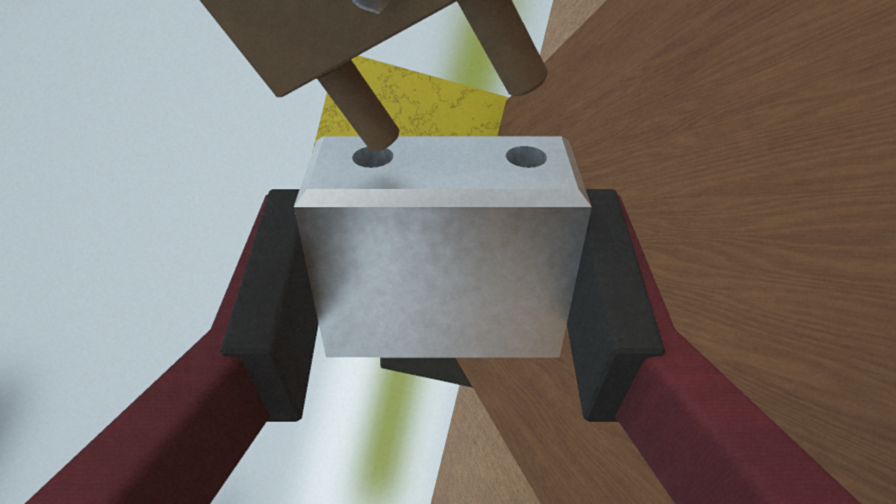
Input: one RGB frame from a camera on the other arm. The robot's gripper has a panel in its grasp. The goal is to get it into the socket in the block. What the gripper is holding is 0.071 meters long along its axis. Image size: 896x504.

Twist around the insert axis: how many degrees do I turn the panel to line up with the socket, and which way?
22°, counterclockwise

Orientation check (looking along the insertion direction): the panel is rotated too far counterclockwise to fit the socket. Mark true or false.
False

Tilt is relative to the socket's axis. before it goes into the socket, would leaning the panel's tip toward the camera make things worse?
yes

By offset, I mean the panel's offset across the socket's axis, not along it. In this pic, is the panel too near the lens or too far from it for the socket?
Too near

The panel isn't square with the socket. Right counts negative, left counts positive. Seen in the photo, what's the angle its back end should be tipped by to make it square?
-32°

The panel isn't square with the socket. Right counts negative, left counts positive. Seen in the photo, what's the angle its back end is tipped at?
32°
